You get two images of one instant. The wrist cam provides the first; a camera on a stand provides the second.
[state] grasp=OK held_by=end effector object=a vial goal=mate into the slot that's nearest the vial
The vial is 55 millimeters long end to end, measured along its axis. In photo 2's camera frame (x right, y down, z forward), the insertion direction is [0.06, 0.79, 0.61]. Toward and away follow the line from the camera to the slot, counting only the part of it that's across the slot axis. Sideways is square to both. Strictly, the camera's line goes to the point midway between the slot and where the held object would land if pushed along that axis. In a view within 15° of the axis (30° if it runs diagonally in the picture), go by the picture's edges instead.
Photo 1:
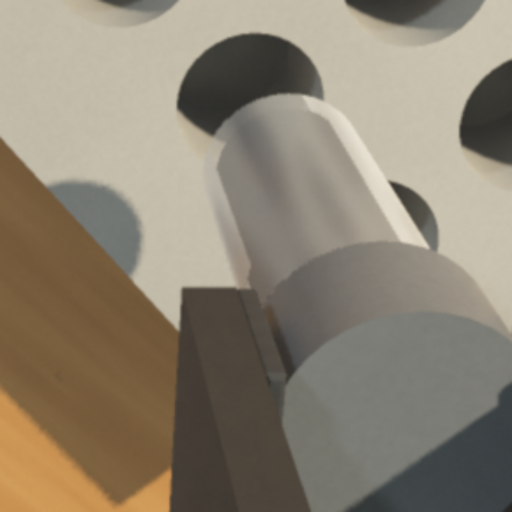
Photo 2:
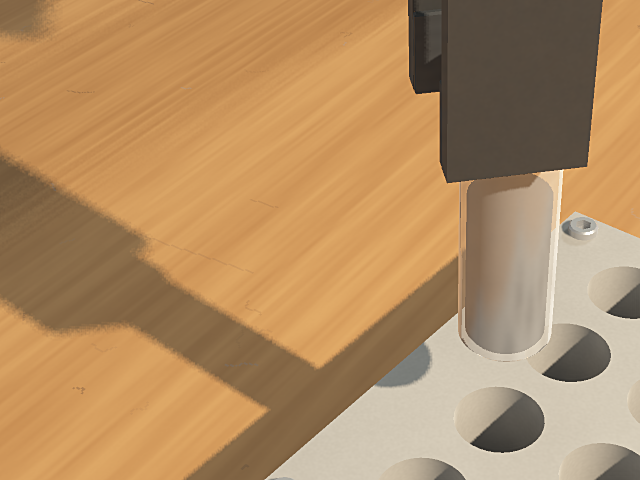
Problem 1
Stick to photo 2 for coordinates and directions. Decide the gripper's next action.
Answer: It's lined up and straight, so guide it straight in.
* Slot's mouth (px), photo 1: (250, 105)
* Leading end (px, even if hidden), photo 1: (281, 167)
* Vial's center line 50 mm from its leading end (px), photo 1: (391, 403)
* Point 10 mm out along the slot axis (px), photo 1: (263, 133)
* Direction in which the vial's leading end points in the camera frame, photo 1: [0.00, -0.43, 0.90]
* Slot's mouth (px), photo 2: (499, 418)
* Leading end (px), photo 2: (504, 333)
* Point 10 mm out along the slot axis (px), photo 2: (500, 380)
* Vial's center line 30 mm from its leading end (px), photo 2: (509, 196)
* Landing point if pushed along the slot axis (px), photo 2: (500, 418)
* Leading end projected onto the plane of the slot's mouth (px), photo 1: (250, 102)
